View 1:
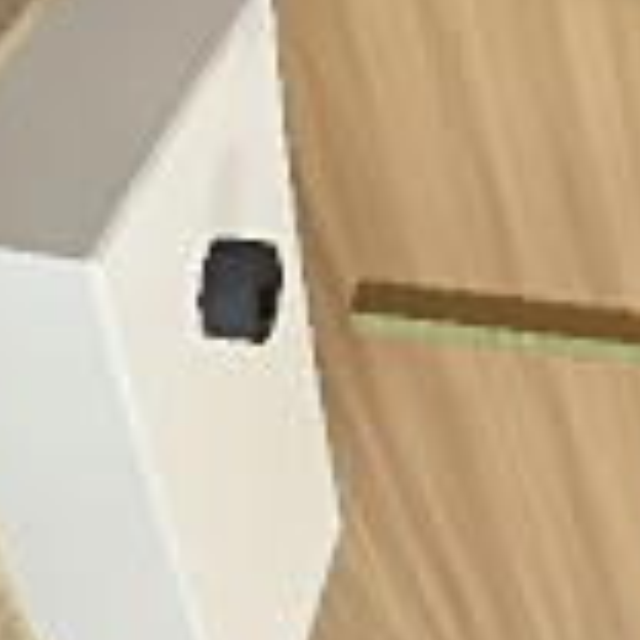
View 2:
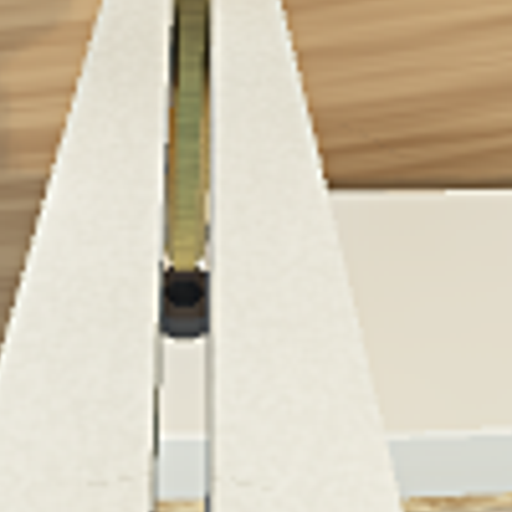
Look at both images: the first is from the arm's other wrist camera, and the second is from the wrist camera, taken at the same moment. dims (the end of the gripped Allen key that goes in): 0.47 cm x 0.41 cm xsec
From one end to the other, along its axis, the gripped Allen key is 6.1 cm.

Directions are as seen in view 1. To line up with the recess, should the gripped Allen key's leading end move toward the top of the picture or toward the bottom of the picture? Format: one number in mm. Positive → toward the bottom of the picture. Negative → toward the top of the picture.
0.0
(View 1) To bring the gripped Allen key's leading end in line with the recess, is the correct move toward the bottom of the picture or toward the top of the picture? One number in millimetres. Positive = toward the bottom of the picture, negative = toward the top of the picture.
0.0
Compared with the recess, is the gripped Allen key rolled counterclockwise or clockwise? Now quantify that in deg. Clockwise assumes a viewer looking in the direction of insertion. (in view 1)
Unclear from this view: probably between 10 degrees clockwise and 24 degrees counterclockwise. A closer look or another angle would help.
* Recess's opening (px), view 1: (266, 293)
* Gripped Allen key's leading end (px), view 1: (356, 305)
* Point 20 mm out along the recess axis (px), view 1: (502, 322)
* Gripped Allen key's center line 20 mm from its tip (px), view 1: (598, 333)
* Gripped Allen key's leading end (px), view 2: (185, 255)
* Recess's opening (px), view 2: (184, 292)
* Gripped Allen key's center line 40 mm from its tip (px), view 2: (192, 6)
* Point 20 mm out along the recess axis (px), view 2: (186, 191)
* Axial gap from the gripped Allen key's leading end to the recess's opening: 7.8 mm
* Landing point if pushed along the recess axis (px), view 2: (184, 292)
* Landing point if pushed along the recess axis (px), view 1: (266, 293)
